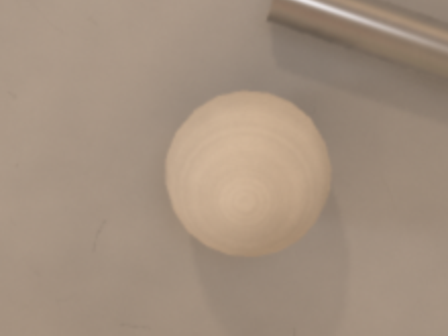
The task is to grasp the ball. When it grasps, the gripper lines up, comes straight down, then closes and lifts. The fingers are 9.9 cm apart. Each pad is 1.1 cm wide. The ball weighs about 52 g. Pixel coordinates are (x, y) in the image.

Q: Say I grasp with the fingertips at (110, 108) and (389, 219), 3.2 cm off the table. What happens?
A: It's held firmly, and lifts cleanly.
